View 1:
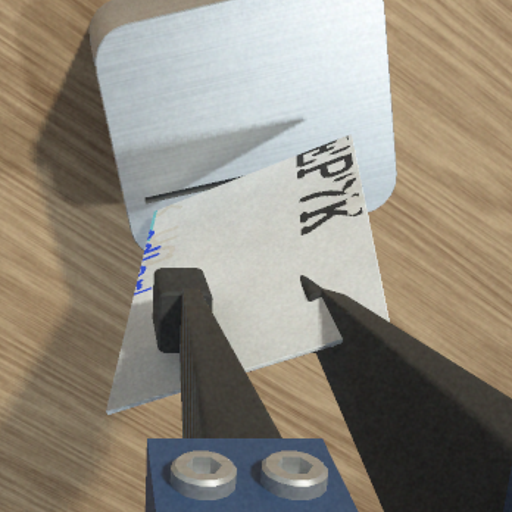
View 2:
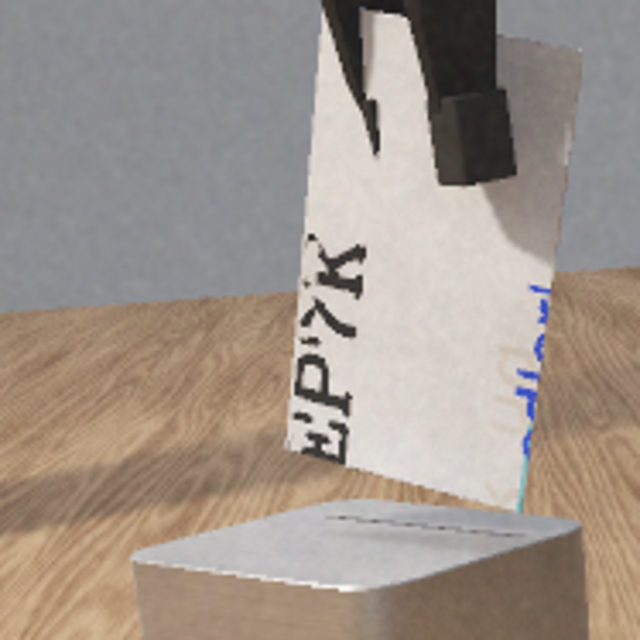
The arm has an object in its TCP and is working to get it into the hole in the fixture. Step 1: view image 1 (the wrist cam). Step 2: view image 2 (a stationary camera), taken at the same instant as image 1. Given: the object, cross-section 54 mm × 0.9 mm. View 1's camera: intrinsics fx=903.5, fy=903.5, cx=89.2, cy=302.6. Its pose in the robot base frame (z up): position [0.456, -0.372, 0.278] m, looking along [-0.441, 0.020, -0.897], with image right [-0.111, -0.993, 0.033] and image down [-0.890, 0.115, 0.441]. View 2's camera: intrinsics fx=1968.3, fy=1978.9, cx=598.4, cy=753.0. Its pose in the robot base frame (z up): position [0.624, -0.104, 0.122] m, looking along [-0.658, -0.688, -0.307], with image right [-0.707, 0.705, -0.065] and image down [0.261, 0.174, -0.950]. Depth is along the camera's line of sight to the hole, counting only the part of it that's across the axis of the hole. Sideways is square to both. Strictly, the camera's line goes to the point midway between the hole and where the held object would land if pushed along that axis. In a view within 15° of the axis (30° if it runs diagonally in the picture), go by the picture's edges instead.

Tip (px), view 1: [249, 175]
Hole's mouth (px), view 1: [244, 178]
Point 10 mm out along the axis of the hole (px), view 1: [251, 190]
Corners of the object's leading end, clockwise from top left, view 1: [158, 209], [345, 135], [346, 138], [160, 212]
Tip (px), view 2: [401, 480]
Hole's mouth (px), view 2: [420, 526]
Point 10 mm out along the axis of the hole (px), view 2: [416, 476]
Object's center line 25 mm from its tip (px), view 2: [415, 356]
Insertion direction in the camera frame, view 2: [0.06, 0.95, 0.31]
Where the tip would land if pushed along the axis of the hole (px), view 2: [406, 530]
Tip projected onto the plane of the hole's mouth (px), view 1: [241, 163]
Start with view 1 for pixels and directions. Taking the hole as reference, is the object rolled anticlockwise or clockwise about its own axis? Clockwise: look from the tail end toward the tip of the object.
Anticlockwise
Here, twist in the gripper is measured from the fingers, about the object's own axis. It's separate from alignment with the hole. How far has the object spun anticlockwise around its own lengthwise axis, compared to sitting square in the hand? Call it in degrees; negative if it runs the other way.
27.8
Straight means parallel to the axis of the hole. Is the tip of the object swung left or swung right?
It's swung right.
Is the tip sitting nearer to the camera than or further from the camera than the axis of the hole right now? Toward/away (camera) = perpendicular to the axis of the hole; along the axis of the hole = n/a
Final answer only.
Nearer
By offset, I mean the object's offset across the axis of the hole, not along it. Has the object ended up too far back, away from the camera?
No
